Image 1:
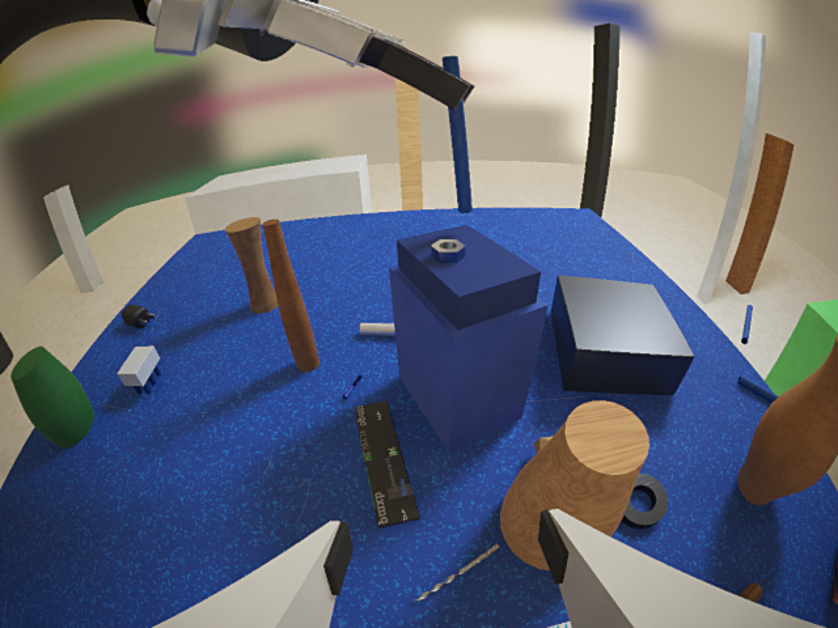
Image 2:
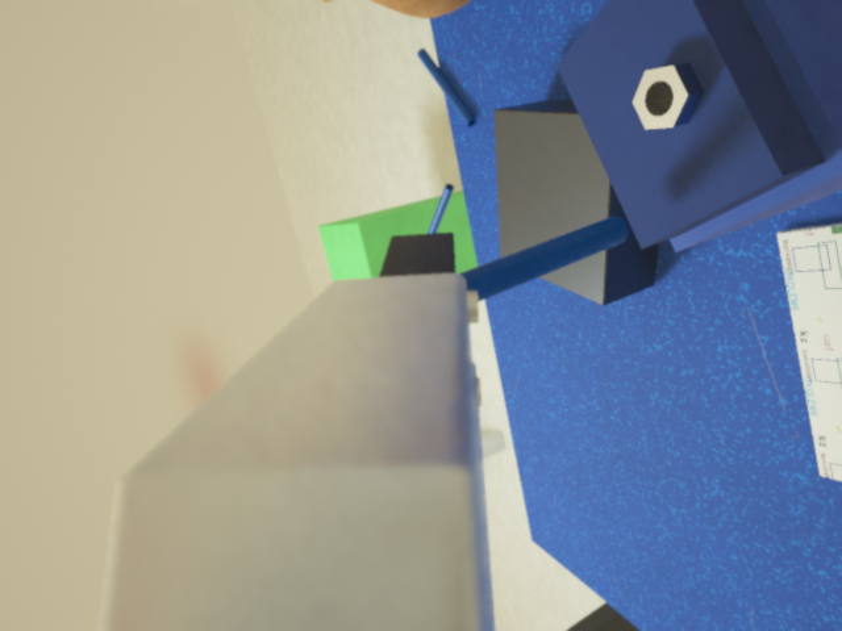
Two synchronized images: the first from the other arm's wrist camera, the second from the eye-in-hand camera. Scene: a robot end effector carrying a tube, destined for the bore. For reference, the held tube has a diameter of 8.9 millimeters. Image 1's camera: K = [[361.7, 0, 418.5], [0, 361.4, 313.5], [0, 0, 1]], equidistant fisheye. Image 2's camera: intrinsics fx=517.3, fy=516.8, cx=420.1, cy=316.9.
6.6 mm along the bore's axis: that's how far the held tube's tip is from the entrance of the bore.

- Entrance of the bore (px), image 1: [448, 245]
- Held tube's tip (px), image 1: [465, 210]
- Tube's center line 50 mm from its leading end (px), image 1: [458, 129]
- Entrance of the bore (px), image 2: [658, 98]
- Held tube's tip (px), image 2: [615, 230]
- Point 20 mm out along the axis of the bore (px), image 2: [605, 109]
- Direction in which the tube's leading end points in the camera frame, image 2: [0.83, -0.33, 0.45]
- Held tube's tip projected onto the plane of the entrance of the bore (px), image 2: [631, 225]
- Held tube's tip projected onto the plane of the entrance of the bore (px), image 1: [465, 220]
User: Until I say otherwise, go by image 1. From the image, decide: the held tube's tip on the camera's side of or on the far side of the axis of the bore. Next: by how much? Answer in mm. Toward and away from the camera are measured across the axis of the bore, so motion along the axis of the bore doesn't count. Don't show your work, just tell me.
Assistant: Far side, 36.8 mm
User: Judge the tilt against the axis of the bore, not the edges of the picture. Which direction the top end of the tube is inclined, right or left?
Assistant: It is inclined to the left.
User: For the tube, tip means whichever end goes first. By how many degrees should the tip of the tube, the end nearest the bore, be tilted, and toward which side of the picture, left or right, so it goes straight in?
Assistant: 5° to the left
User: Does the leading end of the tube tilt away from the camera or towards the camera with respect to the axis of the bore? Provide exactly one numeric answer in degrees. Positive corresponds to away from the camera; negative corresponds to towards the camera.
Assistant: -1
